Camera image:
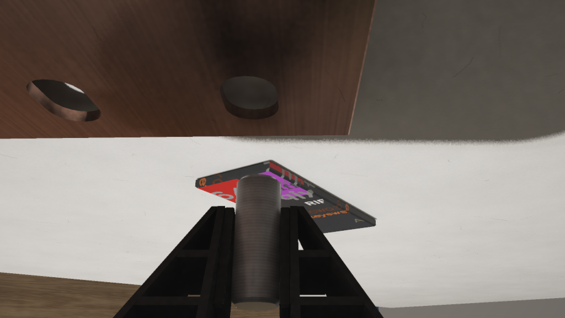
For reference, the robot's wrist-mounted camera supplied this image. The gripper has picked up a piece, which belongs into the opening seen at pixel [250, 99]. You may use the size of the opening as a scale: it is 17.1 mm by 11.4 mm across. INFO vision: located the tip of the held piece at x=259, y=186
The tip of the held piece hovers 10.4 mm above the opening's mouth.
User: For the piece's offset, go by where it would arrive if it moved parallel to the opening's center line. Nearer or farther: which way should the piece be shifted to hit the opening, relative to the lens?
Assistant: Nearer

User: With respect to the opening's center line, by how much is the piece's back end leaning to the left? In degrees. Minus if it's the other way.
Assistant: -0.2
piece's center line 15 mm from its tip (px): x=257, y=246

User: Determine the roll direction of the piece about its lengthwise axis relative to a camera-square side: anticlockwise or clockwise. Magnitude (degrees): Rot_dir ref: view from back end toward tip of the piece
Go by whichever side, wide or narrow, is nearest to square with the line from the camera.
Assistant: 3.8° anticlockwise

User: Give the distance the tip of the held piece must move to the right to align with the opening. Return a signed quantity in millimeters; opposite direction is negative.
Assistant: -3

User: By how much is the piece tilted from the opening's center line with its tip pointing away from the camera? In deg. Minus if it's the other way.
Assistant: 3.1
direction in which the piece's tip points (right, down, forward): [0.00, -0.90, 0.43]
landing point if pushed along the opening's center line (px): x=260, y=147

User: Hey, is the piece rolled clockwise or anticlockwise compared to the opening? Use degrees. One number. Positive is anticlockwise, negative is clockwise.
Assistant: -2.3

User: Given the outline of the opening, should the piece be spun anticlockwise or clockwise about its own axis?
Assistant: anticlockwise
